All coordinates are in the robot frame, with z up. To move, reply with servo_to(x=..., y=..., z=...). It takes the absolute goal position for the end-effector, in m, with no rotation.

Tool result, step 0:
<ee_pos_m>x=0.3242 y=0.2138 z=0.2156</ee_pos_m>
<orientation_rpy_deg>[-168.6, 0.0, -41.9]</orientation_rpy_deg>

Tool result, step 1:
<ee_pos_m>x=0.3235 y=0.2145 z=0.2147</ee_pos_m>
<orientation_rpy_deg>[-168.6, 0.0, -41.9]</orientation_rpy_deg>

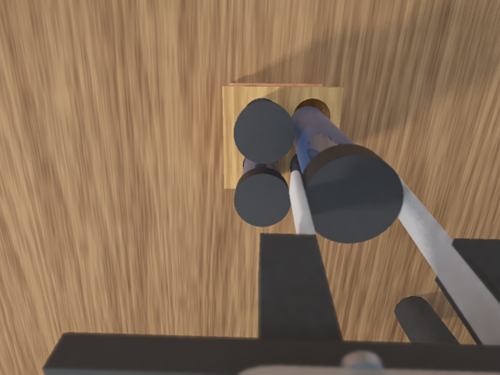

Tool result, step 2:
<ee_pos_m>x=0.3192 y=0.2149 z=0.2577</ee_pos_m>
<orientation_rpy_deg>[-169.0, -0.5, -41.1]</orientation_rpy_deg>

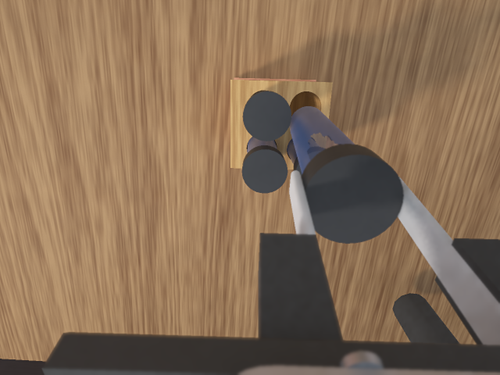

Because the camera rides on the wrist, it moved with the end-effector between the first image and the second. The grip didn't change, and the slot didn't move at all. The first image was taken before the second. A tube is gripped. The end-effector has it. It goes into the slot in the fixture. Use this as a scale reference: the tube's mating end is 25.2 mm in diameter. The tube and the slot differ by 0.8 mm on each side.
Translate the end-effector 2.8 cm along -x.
servo_to(x=0.2912, y=0.2149, z=0.2577)
